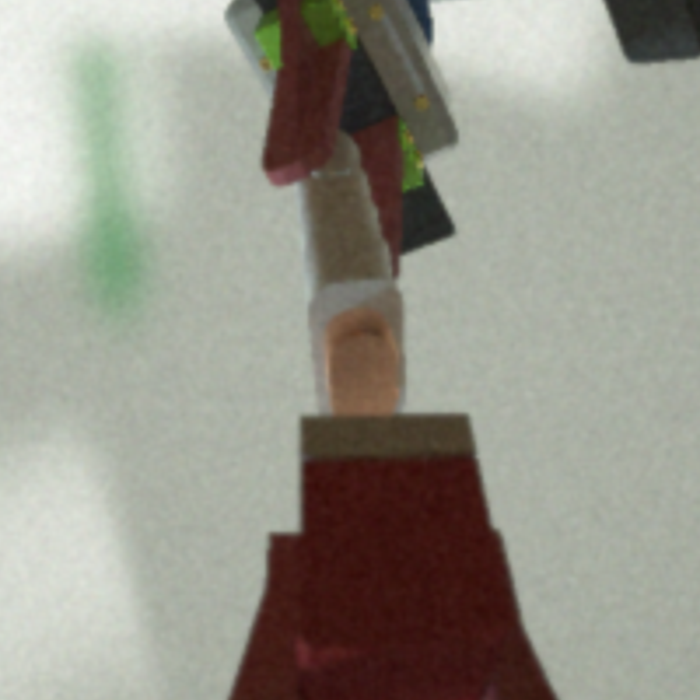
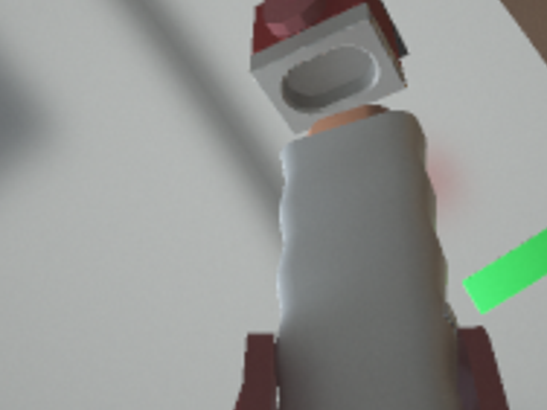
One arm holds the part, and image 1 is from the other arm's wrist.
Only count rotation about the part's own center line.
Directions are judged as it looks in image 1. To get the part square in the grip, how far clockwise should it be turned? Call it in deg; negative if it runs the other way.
-23
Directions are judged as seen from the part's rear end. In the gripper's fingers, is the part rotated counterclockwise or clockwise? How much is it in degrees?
23° counterclockwise
